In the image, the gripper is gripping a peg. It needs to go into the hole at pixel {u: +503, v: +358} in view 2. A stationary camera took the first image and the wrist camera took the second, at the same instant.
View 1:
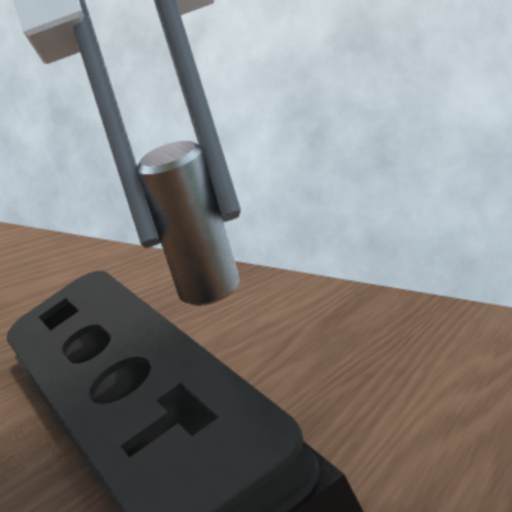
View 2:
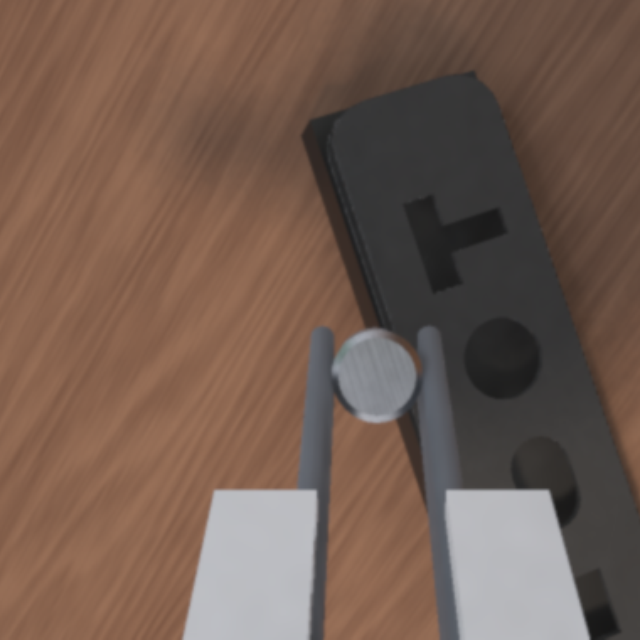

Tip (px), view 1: (210, 291)
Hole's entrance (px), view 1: (119, 379)
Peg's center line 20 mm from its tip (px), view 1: (188, 222)
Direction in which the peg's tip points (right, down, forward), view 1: [0.32, 0.80, 0.51]
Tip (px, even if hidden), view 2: (374, 365)
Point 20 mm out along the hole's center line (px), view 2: (532, 361)
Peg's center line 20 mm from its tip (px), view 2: (375, 370)
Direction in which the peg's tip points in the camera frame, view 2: [0.00, 0.08, 1.00]
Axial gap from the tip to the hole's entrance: 11.5 mm
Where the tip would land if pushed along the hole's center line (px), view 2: (365, 363)
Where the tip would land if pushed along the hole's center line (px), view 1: (228, 325)
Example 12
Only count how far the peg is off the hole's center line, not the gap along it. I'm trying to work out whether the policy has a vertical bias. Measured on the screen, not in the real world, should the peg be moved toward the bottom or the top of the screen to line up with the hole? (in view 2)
Top
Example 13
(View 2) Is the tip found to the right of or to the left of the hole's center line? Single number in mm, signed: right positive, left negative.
-32.9
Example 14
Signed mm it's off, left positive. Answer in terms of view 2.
32.9 mm
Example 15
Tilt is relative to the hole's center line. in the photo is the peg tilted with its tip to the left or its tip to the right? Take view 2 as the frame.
right
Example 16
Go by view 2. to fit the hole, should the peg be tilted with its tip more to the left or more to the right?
left
